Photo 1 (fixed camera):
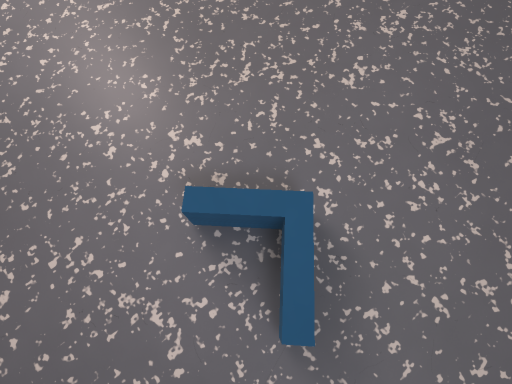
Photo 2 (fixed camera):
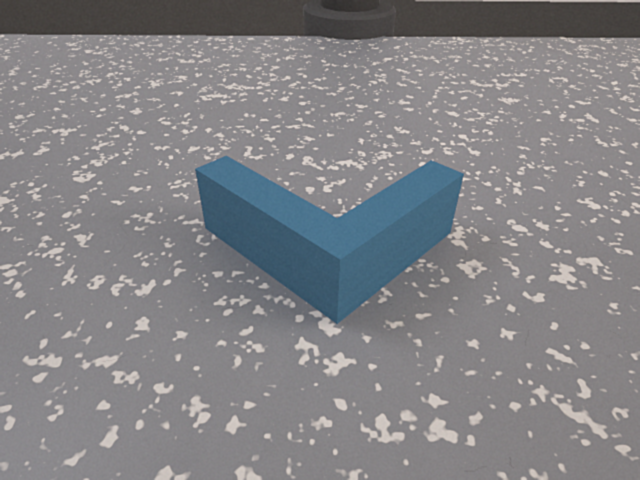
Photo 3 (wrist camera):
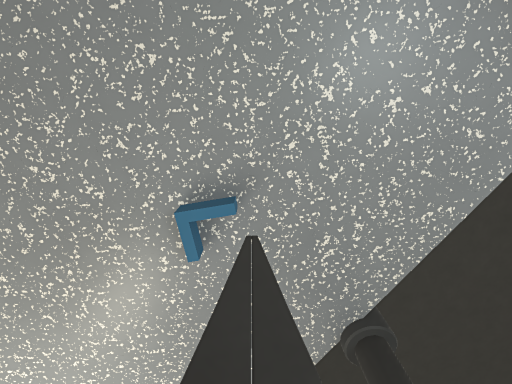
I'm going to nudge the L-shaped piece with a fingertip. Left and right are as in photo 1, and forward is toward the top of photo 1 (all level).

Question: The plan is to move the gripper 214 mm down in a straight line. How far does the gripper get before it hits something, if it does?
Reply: About 197 mm
